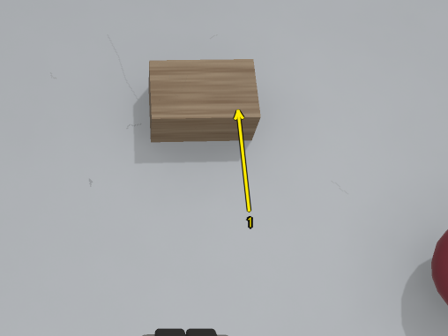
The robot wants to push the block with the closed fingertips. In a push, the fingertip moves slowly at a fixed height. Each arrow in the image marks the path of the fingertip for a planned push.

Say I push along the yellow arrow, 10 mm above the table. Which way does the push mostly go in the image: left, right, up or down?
up

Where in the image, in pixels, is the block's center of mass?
(201, 101)

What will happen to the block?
It slides, and turns counterclockwise by about 30° (seen from above).
